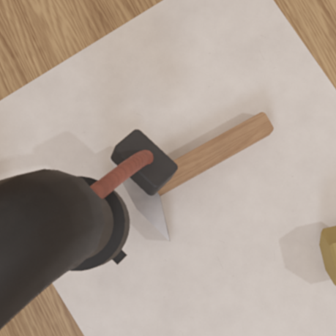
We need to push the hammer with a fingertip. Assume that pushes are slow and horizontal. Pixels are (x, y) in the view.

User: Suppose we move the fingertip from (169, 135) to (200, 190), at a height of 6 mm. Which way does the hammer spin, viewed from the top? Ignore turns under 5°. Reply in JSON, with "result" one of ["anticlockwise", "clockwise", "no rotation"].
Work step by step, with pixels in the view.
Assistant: In the view, it goes mostly down.
The center of mass is at (146, 185).
The push's line passes right of the center of mass.
Pushing down, right of the center of mass, turns it clockwise.
Answer: {"result": "clockwise"}
